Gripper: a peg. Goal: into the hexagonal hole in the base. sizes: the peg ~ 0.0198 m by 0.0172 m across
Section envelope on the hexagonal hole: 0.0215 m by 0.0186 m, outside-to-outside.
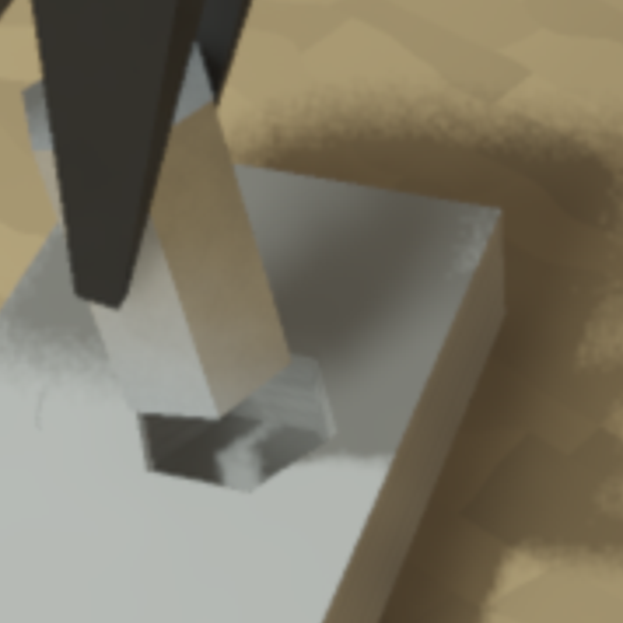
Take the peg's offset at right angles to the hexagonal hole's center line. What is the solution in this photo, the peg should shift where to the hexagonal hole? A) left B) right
B
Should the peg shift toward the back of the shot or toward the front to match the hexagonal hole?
Toward the front
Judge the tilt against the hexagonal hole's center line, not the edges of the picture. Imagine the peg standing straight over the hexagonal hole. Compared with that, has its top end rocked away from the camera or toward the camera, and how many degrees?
Away from the camera, 3 degrees.
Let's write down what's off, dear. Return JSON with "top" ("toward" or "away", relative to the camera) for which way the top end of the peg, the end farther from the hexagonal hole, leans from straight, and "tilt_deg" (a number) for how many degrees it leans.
{"top": "away", "tilt_deg": 3}
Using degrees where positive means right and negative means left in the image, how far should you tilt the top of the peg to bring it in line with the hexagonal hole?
7°
